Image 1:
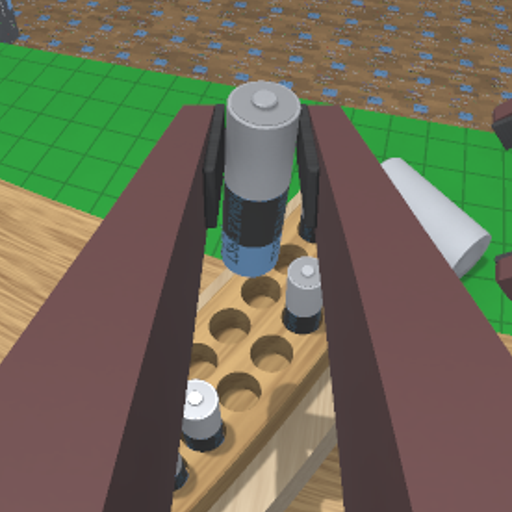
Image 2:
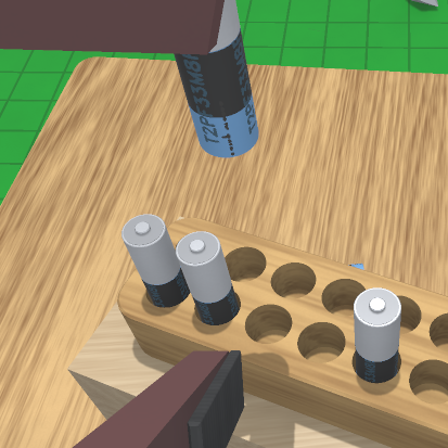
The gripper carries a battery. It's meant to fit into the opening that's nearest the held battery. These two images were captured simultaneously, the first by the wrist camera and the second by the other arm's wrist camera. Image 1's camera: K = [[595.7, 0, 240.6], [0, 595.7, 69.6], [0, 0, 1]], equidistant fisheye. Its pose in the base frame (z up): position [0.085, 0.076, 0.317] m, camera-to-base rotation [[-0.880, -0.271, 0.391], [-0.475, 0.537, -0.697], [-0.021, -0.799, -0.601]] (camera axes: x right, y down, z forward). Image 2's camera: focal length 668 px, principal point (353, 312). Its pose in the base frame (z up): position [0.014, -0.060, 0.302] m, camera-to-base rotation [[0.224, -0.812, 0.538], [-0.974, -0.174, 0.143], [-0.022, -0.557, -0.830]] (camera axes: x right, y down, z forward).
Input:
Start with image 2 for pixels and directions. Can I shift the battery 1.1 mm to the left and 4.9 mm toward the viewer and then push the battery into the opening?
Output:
Not yet. That move goes the wrong way. Tilt the battery's top 4° away from the viewer, pivoting on its tip. Shift the battery 1.1 mm to the left and 4.9 mm away from the viewer. Then slide it straight in.

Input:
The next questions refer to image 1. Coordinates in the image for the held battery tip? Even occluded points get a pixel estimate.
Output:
(249, 254)

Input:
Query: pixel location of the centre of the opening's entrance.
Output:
(238, 391)

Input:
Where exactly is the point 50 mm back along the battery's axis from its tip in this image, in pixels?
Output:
(264, 102)

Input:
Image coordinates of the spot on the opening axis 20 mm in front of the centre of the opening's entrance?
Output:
(237, 370)

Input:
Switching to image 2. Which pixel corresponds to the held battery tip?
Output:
(229, 136)

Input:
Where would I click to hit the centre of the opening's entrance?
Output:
(268, 323)

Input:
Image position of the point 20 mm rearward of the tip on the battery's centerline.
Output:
(213, 67)

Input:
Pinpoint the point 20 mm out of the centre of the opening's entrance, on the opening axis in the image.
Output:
(260, 290)

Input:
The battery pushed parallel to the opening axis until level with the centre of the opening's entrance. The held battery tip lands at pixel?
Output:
(274, 334)

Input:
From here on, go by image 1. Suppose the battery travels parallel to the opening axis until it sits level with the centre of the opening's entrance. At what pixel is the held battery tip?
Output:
(251, 388)

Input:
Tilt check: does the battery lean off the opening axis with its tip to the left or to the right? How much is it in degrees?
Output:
Left, 4°

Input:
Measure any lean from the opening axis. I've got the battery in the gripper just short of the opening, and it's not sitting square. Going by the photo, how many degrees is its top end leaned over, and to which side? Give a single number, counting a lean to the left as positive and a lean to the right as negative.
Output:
-4°

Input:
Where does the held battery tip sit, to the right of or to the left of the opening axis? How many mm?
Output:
Right, 4.9 mm

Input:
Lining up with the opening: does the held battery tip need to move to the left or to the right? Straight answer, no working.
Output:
Left
